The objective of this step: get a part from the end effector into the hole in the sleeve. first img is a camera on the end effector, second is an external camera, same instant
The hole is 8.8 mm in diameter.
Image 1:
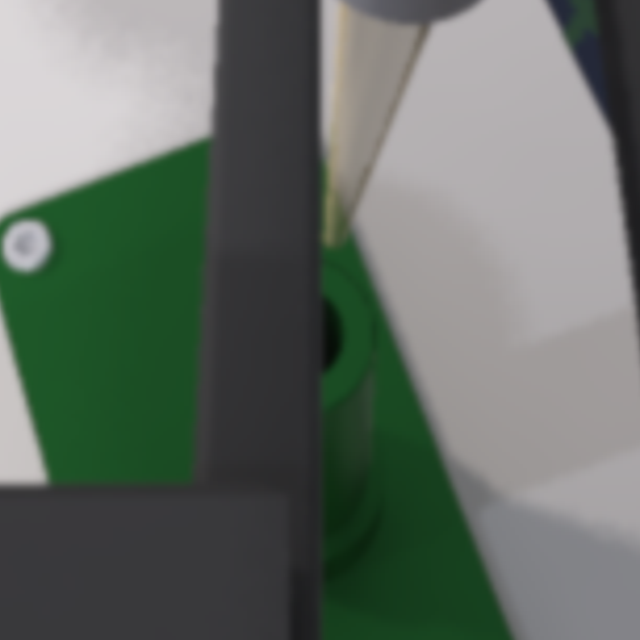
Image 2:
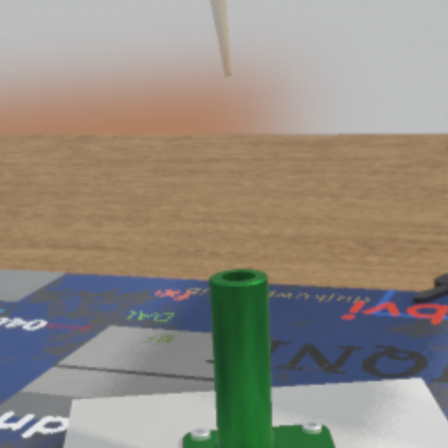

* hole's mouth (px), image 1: [300, 334]
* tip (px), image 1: [334, 238]
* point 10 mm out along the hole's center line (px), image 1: [299, 300]
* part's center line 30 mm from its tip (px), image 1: [373, 63]
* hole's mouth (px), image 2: [238, 276]
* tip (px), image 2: [228, 75]
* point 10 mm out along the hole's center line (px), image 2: [237, 237]
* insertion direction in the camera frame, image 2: [0.07, 0.92, 0.39]
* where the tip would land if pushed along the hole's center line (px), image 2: [236, 268]
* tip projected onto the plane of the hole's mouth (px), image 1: [332, 417]
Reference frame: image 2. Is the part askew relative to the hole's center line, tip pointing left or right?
right
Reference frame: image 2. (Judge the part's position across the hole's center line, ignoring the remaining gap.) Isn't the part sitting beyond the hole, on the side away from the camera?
Yes
